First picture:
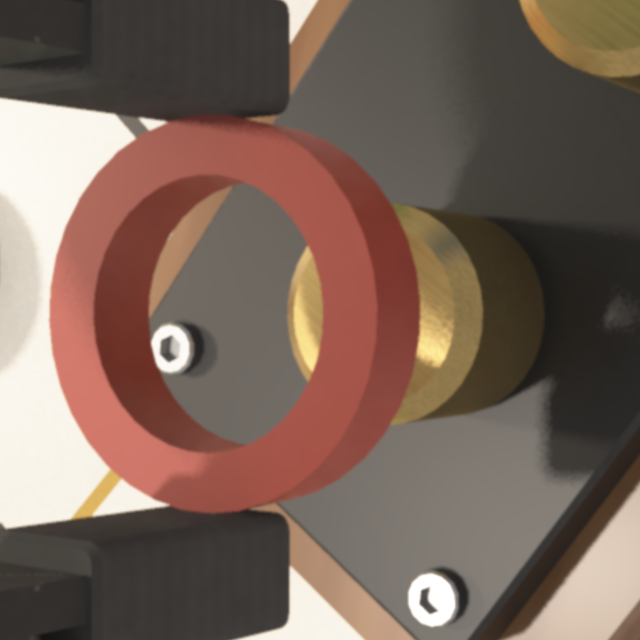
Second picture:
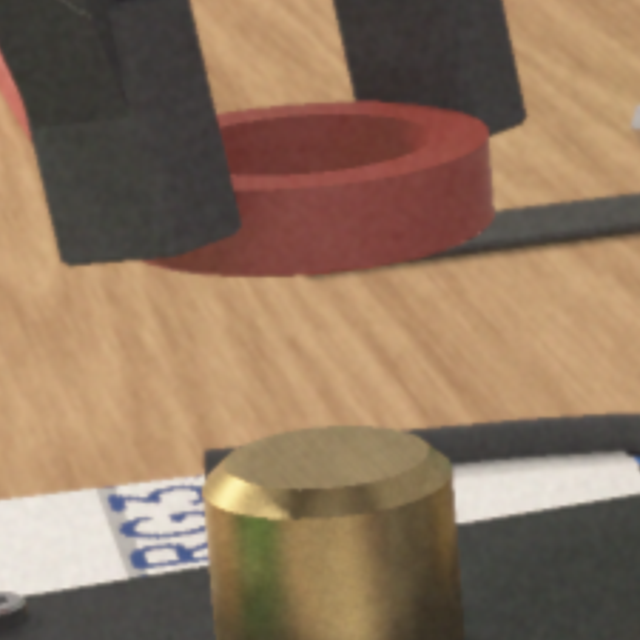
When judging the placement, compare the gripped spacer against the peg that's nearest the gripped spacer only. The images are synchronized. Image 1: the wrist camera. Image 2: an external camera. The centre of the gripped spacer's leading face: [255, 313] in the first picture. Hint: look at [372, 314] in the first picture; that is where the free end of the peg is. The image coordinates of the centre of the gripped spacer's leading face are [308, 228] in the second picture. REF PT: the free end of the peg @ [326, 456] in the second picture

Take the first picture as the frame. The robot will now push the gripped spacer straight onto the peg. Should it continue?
Yes. It's lined up and straight, so slide it straight on.
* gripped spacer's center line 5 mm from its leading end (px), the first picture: [217, 313]
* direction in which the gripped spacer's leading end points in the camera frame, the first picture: [0.44, 0.00, 0.90]
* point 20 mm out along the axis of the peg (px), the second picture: [306, 209]
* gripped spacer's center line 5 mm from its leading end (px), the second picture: [303, 165]
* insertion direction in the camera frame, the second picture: [0.02, 0.95, 0.31]
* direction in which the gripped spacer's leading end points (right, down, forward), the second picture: [0.03, 0.95, 0.30]
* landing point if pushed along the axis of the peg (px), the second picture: [327, 456]
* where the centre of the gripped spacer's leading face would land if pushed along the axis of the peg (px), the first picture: [372, 313]
